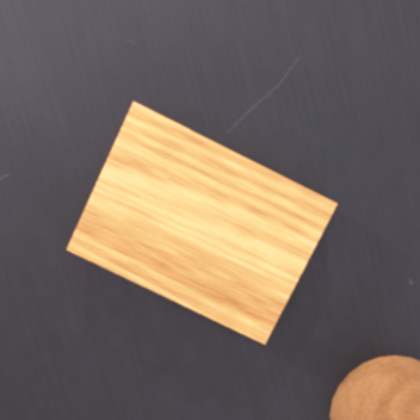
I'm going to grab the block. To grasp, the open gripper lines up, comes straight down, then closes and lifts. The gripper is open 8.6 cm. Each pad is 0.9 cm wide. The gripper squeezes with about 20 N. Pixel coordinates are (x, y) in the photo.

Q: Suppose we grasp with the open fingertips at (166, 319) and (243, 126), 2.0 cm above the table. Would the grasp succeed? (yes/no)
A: yes
